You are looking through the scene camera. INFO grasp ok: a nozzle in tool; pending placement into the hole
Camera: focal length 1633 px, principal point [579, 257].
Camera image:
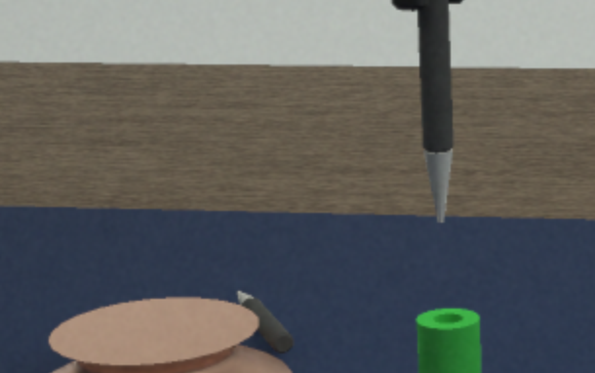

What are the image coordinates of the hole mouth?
[448, 318]

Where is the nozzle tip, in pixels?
[440, 222]

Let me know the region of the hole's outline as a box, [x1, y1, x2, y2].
[432, 313, 463, 323]

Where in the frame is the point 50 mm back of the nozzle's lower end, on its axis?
[434, 44]

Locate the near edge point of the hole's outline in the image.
[448, 323]

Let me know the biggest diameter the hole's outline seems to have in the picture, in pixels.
30 px

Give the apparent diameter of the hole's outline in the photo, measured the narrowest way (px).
10 px

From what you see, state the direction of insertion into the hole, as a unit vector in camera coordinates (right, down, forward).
[0.01, 0.96, 0.29]

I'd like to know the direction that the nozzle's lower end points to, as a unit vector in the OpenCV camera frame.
[0.01, 0.96, 0.29]

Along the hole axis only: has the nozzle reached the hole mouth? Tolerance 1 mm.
No

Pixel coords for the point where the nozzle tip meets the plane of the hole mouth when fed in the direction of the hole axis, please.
[444, 317]

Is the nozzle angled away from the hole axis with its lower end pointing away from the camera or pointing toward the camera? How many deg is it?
0°

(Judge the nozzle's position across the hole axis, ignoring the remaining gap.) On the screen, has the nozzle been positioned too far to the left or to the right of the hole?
It has been positioned too far to the left.

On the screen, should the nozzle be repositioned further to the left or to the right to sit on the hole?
It should be repositioned further to the right.
